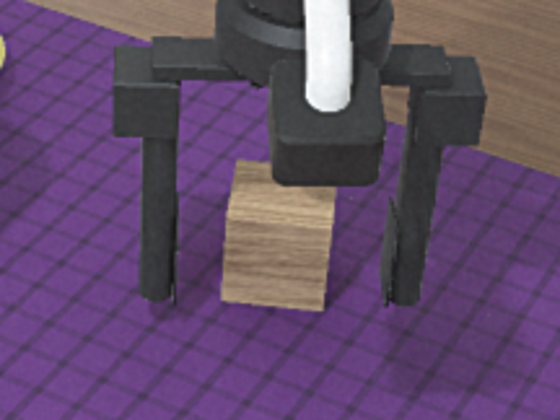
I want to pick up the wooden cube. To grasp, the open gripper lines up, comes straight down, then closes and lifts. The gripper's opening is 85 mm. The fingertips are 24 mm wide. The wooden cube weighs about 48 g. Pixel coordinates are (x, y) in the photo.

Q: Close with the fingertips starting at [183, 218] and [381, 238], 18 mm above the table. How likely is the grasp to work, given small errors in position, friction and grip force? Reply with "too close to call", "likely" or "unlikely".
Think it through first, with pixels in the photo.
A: Way in: clear.
The fingers overlap it by 25 mm from their tips.
Width at the pads: 42 mm
Once gripped, the pads press on it head-on.
Weight: about 48 g
Center of mass: [279, 235], 14 mm horizontally from the middle of where it's gripped
The pads can hold that.
Answer: likely
